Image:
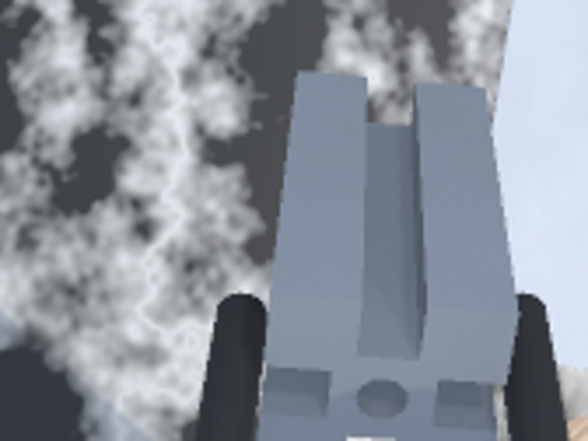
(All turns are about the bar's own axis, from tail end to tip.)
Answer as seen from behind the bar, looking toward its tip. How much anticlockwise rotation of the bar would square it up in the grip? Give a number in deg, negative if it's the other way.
6
